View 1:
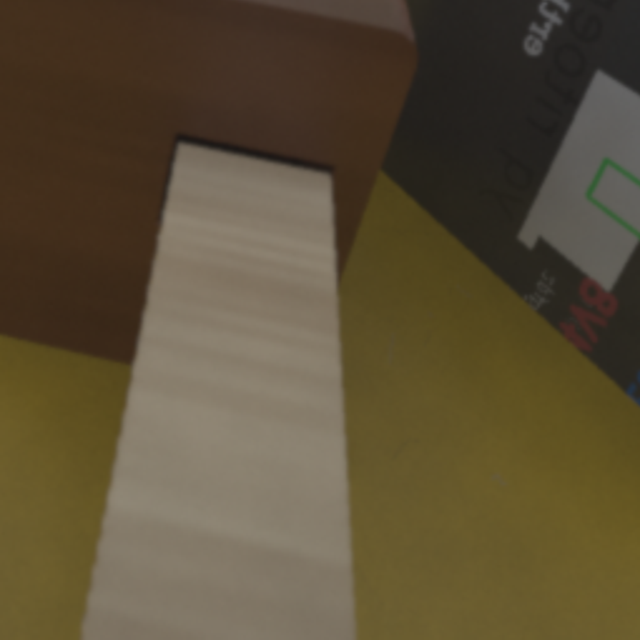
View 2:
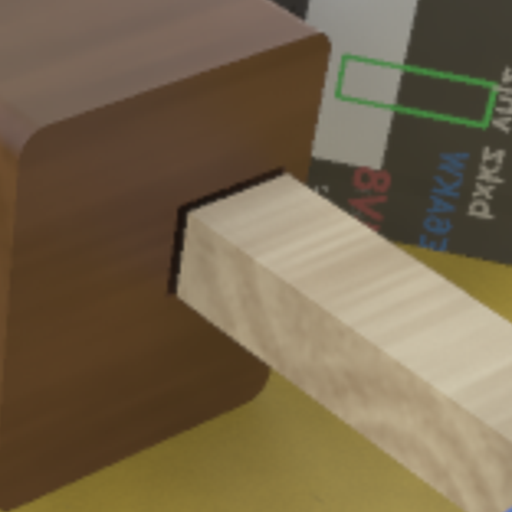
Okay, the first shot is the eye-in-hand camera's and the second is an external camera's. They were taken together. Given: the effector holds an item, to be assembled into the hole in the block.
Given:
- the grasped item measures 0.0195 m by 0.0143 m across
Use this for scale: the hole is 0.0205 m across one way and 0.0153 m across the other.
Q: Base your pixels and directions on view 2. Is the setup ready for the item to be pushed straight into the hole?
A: Yes. It's lined up and straight, so push it straight in.

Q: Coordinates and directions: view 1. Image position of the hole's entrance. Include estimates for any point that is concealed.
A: [243, 196]

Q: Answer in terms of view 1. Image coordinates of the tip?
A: [243, 196]

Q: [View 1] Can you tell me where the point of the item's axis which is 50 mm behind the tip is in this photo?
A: [213, 566]

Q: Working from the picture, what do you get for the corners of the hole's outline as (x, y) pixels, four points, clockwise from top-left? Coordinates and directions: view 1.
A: [176, 134], [334, 167], [306, 255], [158, 223]

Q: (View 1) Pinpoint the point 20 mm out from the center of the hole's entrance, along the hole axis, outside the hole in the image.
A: [233, 306]

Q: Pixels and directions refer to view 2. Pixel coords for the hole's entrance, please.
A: [225, 231]

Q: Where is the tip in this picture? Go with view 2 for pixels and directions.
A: [226, 231]

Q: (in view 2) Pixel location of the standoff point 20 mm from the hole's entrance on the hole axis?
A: [319, 298]

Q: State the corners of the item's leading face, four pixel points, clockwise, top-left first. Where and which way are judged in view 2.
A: [188, 213], [275, 179], [263, 248], [178, 282]

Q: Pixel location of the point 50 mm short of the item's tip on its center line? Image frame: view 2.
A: [476, 407]

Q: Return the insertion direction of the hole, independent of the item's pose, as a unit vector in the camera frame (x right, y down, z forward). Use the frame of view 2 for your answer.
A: [-0.62, -0.59, 0.52]

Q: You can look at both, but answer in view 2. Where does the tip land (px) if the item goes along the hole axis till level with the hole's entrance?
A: [225, 230]

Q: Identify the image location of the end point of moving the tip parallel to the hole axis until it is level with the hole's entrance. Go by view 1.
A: [243, 195]

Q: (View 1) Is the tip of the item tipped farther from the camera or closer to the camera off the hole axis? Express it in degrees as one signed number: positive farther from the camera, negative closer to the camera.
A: 0.0
